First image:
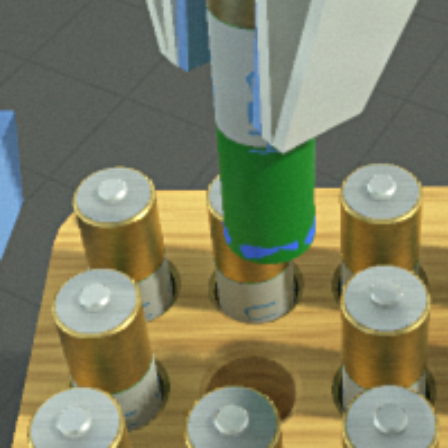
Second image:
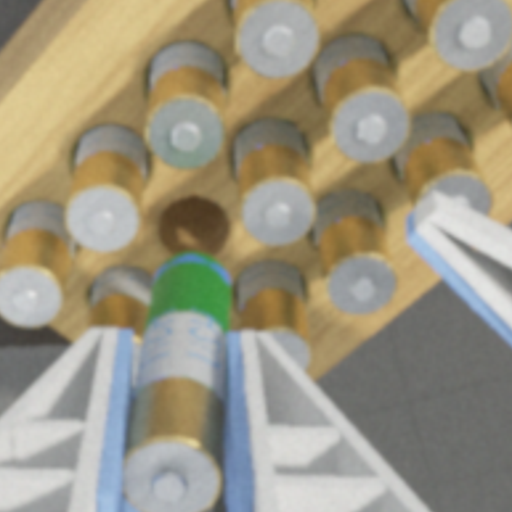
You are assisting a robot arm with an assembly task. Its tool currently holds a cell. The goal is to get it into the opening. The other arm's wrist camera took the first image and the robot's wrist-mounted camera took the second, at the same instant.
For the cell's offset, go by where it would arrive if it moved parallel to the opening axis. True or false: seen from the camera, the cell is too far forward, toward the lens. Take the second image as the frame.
True
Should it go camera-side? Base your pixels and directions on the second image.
No.
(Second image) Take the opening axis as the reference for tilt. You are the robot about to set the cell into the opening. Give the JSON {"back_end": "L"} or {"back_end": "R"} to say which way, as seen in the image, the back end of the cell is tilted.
{"back_end": "L"}
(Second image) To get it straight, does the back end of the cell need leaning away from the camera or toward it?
Away from the camera
